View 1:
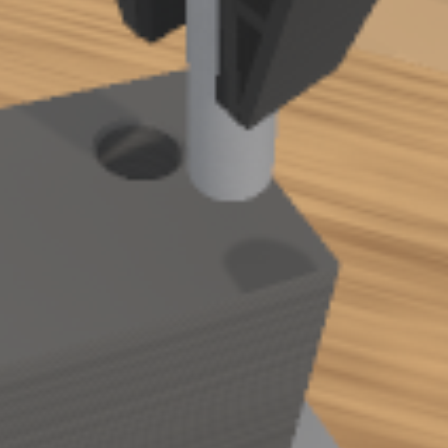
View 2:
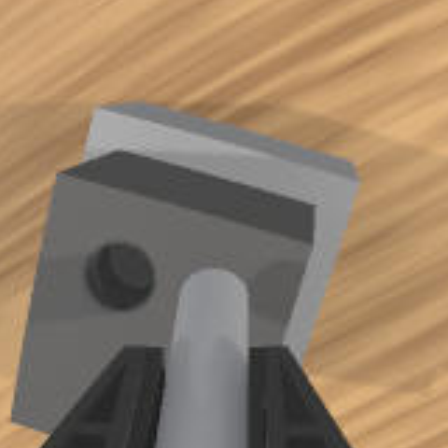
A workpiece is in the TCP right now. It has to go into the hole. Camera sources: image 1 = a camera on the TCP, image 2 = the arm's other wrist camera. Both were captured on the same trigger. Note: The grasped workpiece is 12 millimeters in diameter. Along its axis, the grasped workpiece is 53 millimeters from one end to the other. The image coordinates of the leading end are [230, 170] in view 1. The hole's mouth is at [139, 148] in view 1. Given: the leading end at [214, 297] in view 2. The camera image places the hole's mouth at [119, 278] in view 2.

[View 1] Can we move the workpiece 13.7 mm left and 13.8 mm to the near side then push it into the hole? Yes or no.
No. That move goes the wrong way. Tilt the workpiece's tail end 5 degrees right and 12 degrees to the far side, pivoting on its leading end. Move the workpiece 13.7 mm left and 13.8 mm to the far side. Then slide it straight in.
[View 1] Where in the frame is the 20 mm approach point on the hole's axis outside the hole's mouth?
[150, 44]
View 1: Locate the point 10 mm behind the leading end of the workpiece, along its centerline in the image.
[232, 126]
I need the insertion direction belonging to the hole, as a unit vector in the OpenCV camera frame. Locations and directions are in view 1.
[-0.13, 0.79, 0.59]
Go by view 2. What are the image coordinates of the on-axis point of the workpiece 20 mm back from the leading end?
[208, 358]
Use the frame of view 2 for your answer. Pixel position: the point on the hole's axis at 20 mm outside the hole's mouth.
[90, 308]
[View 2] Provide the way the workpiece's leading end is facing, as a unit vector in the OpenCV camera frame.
[-0.03, -0.54, 0.84]
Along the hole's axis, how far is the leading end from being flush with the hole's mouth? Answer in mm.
9.8 mm
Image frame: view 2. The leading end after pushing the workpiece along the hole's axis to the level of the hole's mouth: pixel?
[221, 283]
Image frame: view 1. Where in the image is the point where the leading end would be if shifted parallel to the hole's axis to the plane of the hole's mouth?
[222, 220]
